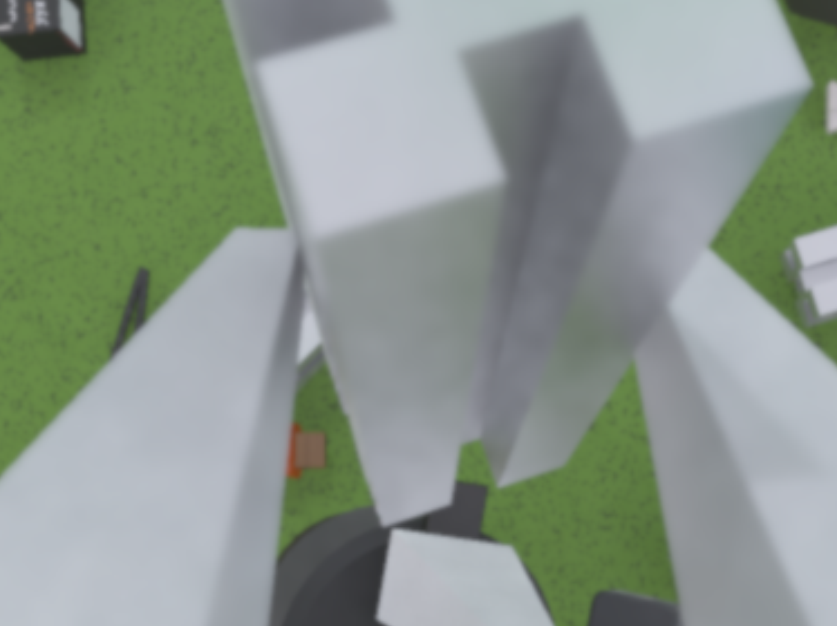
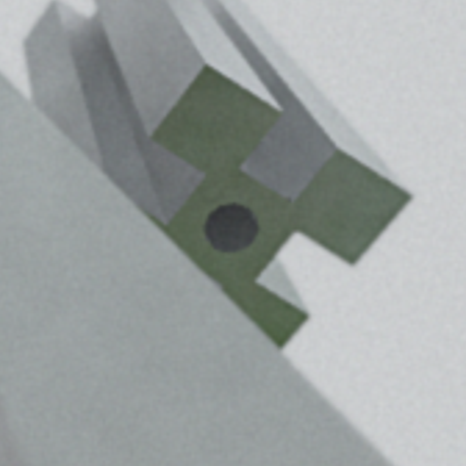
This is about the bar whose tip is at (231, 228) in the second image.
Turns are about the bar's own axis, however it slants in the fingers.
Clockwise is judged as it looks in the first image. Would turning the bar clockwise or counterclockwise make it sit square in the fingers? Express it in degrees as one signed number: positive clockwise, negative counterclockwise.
19
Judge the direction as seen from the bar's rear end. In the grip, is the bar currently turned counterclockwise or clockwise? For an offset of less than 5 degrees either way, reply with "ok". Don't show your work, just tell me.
counterclockwise
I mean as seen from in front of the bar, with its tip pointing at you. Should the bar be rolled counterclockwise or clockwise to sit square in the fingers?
counterclockwise
